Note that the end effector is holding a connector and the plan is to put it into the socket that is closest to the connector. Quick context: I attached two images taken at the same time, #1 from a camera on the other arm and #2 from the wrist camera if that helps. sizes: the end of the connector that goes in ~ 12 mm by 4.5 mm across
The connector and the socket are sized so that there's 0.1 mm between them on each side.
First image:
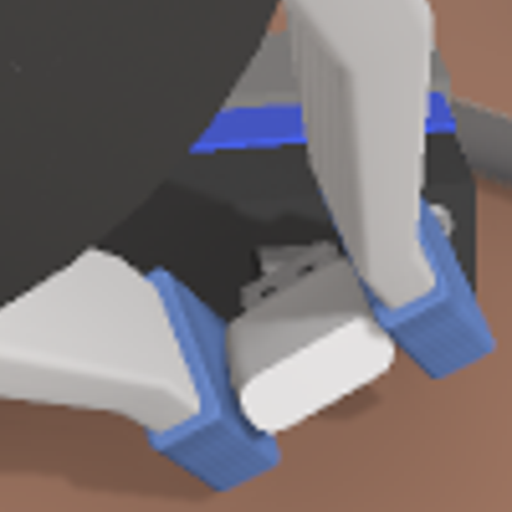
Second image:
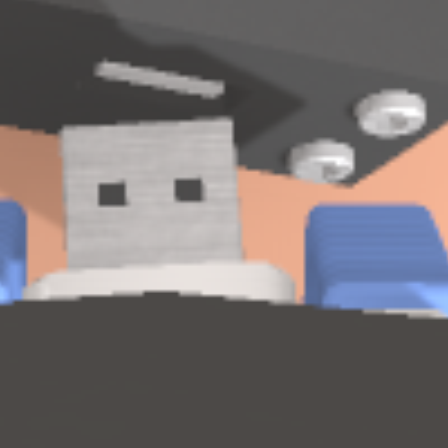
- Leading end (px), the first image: (292, 279)
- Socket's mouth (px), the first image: (302, 262)
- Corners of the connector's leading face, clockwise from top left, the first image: (240, 289), (326, 239), (344, 269), (258, 318)
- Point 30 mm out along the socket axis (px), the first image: (330, 382)
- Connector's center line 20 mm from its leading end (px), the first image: (308, 339)
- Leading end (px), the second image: (146, 136)
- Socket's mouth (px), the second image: (165, 88)
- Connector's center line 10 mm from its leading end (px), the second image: (154, 263)
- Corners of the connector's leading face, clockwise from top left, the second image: (60, 125), (231, 115), (230, 147), (62, 157)
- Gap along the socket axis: 4 mm
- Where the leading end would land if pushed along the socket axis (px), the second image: (145, 85)
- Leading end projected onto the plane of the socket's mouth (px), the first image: (289, 264)
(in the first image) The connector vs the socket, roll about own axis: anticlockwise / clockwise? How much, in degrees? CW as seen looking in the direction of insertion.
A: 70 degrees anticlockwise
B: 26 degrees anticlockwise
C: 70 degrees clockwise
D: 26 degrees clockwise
B
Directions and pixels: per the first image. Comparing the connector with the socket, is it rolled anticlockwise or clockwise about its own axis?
Anticlockwise
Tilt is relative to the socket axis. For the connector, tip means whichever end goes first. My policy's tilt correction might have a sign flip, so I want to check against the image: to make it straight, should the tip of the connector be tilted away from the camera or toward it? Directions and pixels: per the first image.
The tip should be tilted toward the camera.
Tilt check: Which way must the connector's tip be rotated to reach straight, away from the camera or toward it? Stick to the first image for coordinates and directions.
The tip must be rotated 7° toward the camera.
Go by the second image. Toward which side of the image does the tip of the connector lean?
Left
